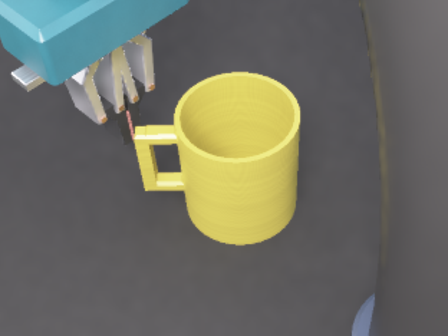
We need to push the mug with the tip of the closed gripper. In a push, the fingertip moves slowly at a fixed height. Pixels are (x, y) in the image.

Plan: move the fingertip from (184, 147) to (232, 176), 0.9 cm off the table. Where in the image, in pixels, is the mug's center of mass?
(231, 166)

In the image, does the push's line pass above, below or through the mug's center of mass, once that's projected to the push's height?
Above it

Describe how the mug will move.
It slides, and turns clockwise by about 10° (seen from above).
